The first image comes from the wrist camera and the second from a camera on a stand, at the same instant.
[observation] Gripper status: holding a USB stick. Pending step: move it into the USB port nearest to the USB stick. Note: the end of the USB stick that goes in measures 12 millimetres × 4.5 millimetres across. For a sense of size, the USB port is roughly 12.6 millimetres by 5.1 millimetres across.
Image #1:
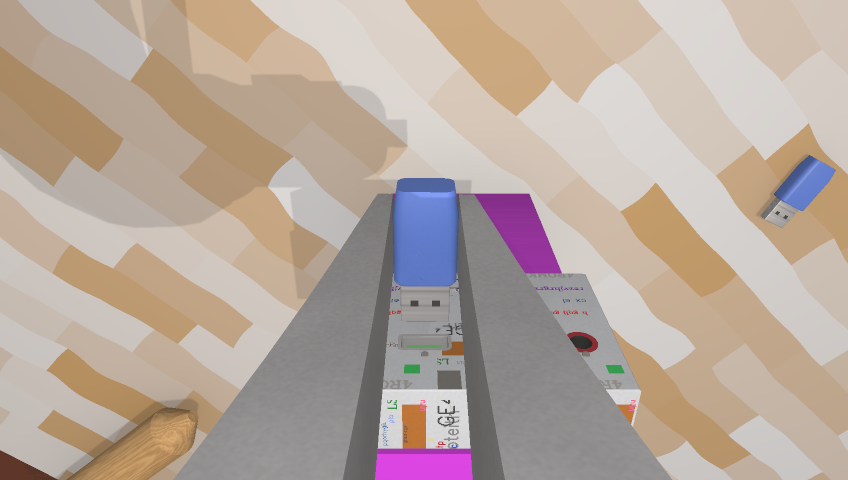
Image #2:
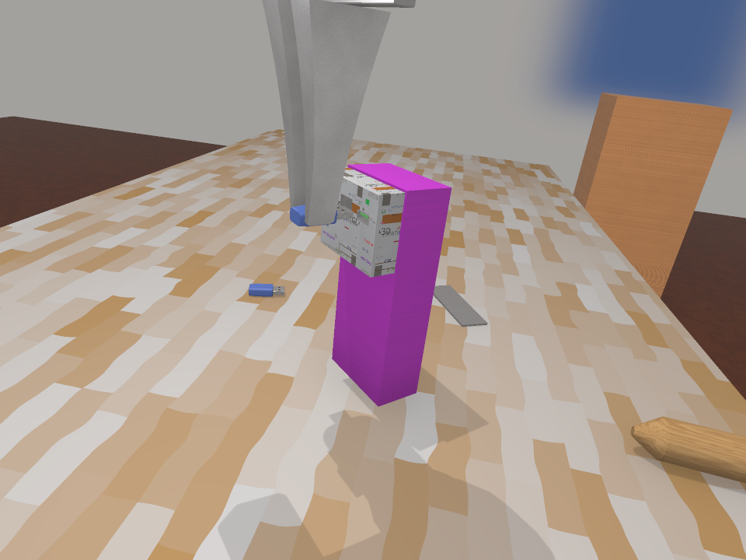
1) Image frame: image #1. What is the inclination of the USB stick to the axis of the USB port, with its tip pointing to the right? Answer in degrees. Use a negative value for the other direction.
0.0
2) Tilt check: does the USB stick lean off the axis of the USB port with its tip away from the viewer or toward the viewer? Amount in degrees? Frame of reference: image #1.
0.0 degrees
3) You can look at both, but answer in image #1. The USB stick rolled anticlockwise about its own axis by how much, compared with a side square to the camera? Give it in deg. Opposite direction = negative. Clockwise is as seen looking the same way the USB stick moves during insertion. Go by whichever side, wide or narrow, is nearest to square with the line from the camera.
0.0
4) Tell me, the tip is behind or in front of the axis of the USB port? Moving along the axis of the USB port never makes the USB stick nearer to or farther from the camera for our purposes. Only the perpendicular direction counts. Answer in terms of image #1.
In front
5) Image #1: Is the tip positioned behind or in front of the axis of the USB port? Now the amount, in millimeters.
4.6 mm in front
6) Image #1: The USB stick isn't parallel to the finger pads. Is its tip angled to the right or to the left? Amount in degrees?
0.0 degrees
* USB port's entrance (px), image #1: (424, 342)
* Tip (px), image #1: (425, 317)
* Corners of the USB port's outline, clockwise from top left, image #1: (401, 336), (447, 336), (448, 348), (400, 348)
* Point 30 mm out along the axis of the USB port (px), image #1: (425, 244)
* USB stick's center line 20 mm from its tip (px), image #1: (425, 247)
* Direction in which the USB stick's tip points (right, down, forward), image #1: [0.00, 0.88, 0.47]
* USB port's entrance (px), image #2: (362, 217)
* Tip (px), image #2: (348, 211)
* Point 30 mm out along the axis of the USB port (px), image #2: (321, 221)
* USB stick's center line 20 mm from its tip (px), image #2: (319, 214)
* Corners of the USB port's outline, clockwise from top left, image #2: (357, 210), (368, 216), (368, 224), (357, 218)
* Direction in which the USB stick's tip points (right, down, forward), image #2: [0.82, -0.16, 0.54]
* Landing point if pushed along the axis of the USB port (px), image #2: (363, 210)
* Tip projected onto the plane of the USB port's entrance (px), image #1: (424, 352)
